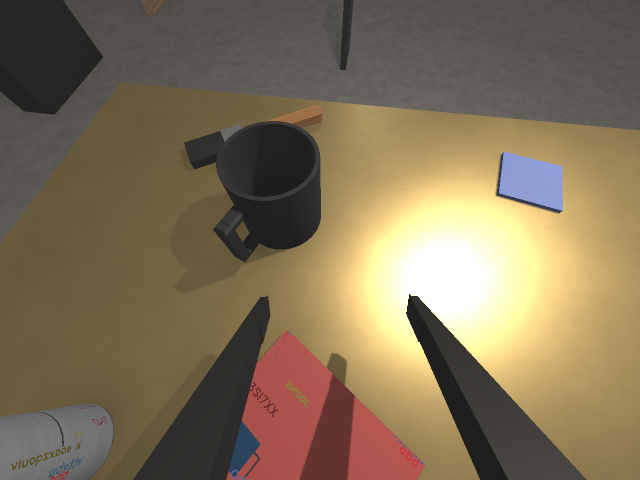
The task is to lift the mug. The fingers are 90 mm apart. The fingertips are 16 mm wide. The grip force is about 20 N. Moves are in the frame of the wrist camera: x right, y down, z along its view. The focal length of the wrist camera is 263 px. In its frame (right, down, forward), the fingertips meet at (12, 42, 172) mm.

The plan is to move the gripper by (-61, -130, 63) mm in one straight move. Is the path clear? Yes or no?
No

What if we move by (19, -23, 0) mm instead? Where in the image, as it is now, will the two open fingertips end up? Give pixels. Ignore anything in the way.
(299, 270) and (437, 268)

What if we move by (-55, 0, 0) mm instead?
(184, 305) and (322, 304)
